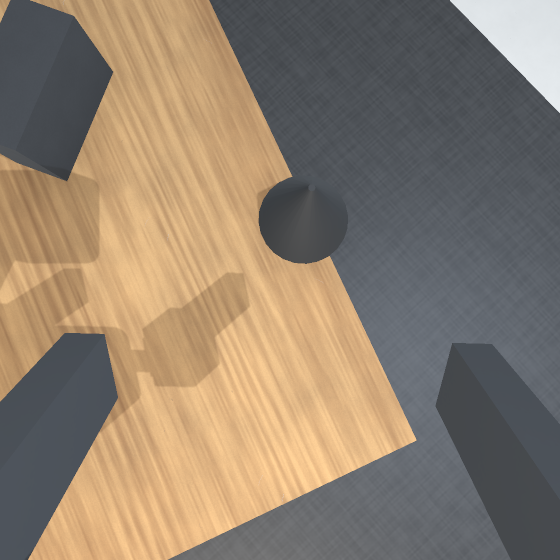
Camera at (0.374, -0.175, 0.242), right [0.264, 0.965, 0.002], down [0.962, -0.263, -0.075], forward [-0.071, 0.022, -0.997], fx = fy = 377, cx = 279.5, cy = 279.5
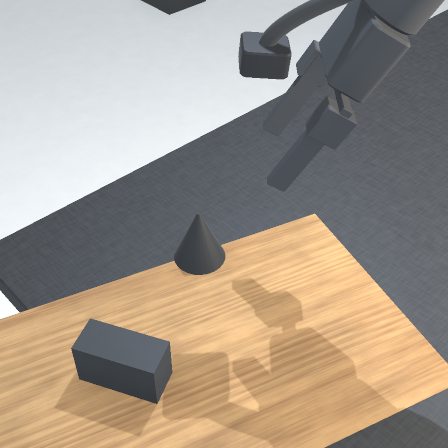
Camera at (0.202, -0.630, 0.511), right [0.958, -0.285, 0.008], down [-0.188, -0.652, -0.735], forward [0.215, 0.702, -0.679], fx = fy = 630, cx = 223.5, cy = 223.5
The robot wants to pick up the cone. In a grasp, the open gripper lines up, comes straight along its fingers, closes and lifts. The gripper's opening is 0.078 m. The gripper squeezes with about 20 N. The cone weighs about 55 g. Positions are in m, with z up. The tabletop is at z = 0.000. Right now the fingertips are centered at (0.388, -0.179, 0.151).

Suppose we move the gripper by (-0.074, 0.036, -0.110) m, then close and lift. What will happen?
It's held firmly, and lifts cleanly.

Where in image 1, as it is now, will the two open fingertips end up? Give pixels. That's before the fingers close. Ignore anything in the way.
(235, 183) and (378, 187)
